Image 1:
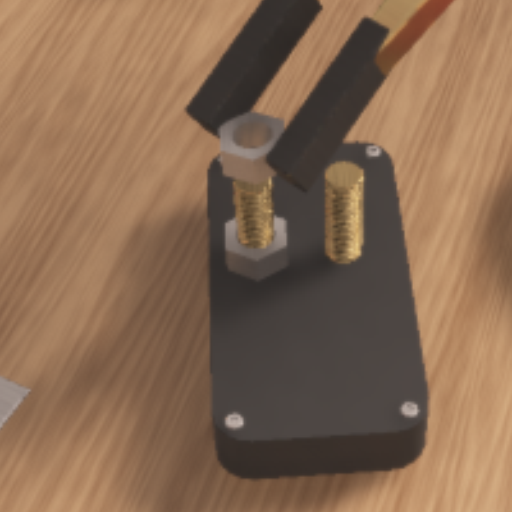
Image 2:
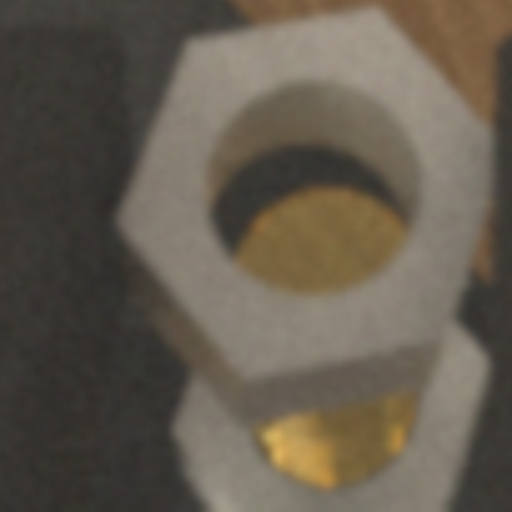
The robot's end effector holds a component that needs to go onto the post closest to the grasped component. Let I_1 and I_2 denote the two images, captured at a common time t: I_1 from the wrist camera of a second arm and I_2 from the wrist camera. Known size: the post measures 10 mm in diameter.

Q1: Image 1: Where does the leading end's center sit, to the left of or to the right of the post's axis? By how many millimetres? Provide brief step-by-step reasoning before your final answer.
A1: Leading end at (255, 160), post at (252, 179)
Gap along the axis ≈ 7.0 mm
Pushed straight on, it lands at (256, 180)
Its miss has a component of 3.8 px to the right
Scale that way ≈ 3.95 px/mm
Offset = 3.8 / 3.95 = 1.0 mm
=> right, 1.0 mm
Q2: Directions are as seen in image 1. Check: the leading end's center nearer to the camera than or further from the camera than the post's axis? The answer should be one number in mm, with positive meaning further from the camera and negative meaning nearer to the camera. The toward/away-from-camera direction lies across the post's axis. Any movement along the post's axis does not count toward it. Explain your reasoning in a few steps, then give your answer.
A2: Image 1: leading end at (255, 160), post at (252, 179)
Image 2: leading end at (305, 244), post at (326, 280)
Let g be the gap along the axis, d the offset away from image 1's camera, and s the offset to the right in image 1
s ≈ 1.0 mm
In image 1 it looks 4.7 mm out along the axis: 0.7 g + 0.71 d = 4.7
In image 2 it looks 1.8 mm out along the axis: 0.3 g - 0.75 d - 0.59 s = 1.8
Solving: g = 7.1 mm, d = -0.4 mm
=> -0.4
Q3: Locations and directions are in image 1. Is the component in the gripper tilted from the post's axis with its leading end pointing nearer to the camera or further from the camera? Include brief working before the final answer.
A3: If it were straight, the component would be seen about 45° from end-on
It's seen about 48° from end-on
Its upper end leans 48 - 45 = 3° further from the camera, so its leading end points nearer to the camera
=> nearer
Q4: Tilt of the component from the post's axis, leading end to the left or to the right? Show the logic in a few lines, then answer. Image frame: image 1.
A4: Leading end at (255, 160)
10 mm back along its center line: (251, 130)
If it were straight, that would be at (253, 131)
The difference has a component of 2.0 px to the left
At about 4.1 px/mm, that's 2.0 / 4.1 = 0.5 mm
Its upper end leans asin(0.5 / 10) = 3° that way, so its leading end points to the right
=> right
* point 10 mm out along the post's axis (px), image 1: (250, 151)
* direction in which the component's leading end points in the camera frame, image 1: [0.05, 0.73, 0.68]
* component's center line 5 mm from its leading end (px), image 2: (310, 210)
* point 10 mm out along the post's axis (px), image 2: (323, 215)
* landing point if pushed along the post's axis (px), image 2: (308, 288)
